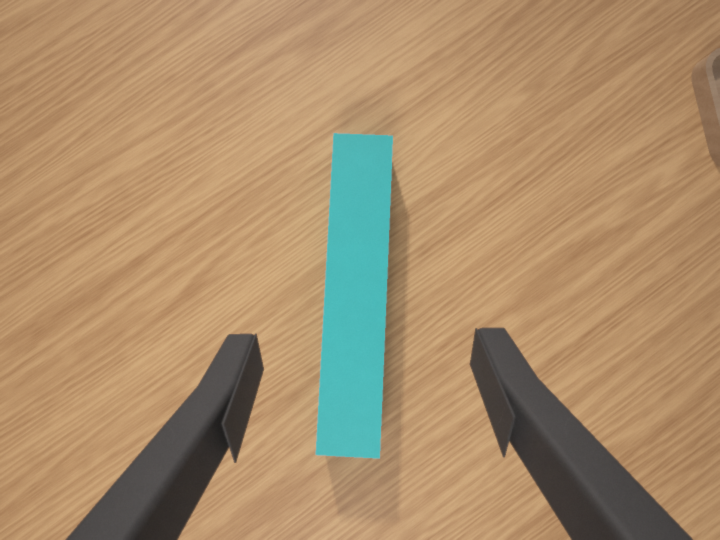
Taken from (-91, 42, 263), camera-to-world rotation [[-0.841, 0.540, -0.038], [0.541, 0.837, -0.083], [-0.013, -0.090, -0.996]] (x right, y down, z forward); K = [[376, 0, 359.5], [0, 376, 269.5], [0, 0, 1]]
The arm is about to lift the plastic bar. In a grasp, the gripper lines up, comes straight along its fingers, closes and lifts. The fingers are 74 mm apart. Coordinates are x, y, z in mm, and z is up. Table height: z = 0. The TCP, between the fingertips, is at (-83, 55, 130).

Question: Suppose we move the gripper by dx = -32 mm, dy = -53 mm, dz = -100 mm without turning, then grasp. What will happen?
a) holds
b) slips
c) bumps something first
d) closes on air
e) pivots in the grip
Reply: a

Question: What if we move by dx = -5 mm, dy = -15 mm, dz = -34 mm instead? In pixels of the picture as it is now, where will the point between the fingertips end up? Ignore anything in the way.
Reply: (357, 305)

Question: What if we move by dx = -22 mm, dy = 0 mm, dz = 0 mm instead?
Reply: (417, 315)
